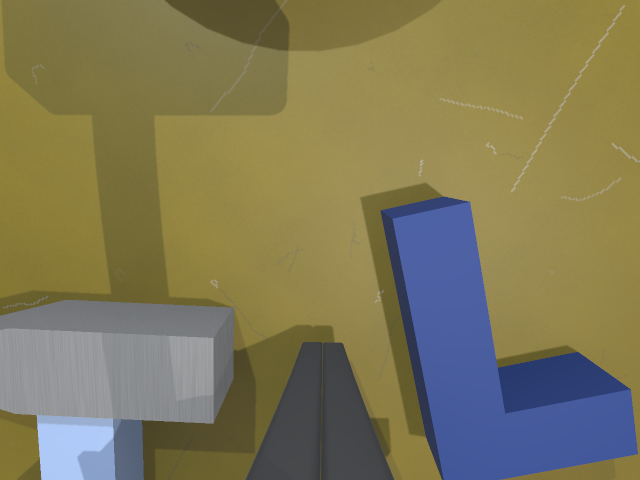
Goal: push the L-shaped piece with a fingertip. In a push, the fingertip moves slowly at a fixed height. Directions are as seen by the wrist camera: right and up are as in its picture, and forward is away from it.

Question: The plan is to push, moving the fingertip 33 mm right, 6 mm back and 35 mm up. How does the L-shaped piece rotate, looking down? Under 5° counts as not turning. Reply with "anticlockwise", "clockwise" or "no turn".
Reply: clockwise

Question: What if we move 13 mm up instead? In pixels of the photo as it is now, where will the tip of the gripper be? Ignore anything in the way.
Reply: [322, 314]

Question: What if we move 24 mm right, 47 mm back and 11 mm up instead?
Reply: [437, 362]

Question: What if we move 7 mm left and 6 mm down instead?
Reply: [302, 371]

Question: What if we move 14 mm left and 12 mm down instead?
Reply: [280, 391]

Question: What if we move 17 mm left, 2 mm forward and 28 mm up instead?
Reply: [270, 267]

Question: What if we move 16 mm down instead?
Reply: [322, 401]
